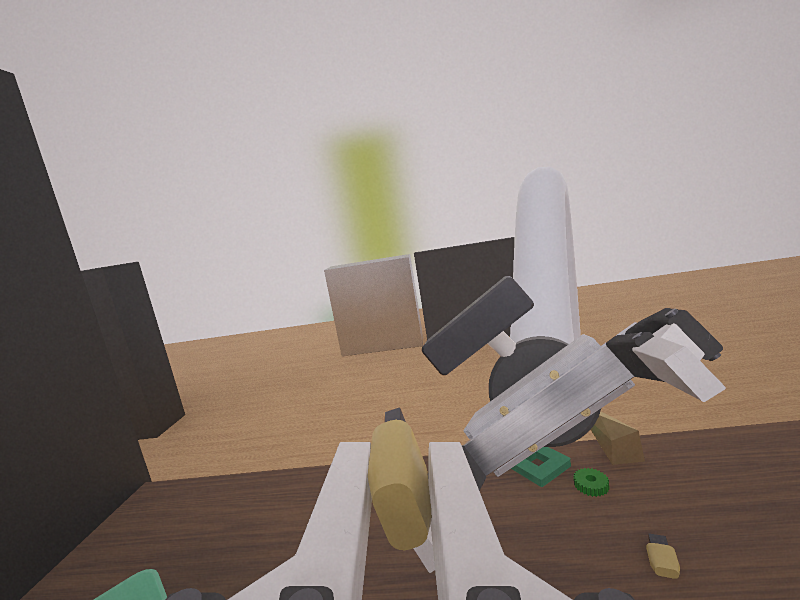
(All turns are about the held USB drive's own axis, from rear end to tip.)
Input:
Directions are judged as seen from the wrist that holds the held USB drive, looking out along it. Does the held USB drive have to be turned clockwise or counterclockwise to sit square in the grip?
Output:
clockwise
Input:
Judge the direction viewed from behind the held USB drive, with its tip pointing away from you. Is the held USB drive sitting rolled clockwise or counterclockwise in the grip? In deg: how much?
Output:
counterclockwise, 19.8°
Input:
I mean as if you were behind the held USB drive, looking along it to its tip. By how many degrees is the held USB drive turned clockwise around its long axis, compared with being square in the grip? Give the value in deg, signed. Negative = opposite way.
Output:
-19.8
